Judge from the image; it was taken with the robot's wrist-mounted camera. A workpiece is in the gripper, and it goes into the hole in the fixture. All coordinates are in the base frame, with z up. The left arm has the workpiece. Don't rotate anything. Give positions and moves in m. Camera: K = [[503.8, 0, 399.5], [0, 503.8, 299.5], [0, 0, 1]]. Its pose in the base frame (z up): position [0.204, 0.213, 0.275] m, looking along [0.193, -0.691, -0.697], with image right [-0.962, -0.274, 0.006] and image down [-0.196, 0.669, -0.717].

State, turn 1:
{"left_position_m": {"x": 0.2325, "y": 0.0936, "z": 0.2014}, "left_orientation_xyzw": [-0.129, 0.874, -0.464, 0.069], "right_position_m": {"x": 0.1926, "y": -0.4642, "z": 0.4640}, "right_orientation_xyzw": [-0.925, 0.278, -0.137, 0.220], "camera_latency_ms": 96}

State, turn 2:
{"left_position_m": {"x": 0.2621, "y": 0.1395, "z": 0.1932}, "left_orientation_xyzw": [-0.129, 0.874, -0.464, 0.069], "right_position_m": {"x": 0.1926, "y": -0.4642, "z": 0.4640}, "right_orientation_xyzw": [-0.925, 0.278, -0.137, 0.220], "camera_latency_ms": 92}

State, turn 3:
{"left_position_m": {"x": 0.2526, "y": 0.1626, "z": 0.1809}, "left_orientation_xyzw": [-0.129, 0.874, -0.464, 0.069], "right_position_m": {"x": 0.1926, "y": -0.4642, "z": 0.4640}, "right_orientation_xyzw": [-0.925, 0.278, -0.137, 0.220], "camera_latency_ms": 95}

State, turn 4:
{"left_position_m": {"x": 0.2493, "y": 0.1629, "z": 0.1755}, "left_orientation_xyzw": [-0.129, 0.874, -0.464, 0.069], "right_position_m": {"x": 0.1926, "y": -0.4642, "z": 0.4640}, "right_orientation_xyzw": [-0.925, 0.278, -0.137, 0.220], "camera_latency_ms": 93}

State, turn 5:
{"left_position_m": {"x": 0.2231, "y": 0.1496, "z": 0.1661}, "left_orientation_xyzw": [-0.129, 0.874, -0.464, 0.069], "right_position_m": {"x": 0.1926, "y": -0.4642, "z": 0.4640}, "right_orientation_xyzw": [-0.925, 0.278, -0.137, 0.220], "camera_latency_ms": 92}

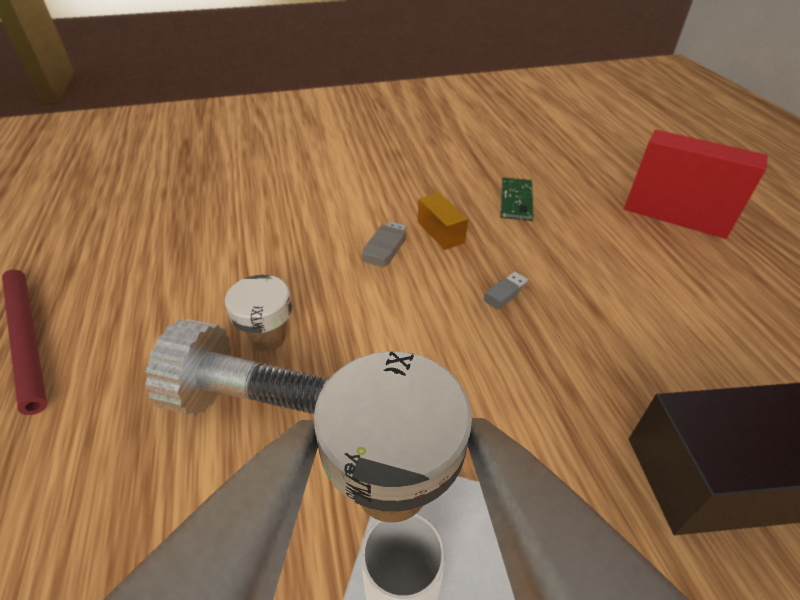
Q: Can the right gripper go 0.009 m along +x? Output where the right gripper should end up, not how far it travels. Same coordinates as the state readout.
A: {"x": 0.2016, "y": -0.4642, "z": 0.4640}
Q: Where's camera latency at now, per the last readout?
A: 92 ms
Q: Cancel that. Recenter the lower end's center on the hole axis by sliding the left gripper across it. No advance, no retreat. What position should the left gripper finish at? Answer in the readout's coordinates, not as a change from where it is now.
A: {"x": 0.2190, "y": 0.1509, "z": 0.1661}
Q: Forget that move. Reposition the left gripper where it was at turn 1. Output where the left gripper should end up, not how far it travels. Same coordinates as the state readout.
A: {"x": 0.2325, "y": 0.0936, "z": 0.2014}
